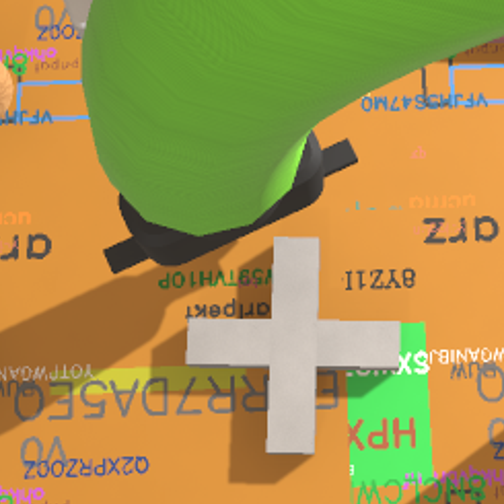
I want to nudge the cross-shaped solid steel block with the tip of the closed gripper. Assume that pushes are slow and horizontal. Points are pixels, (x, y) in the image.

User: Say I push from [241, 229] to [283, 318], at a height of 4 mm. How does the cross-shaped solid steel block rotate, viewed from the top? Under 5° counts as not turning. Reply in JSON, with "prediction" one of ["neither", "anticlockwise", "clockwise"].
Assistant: {"prediction": "clockwise"}
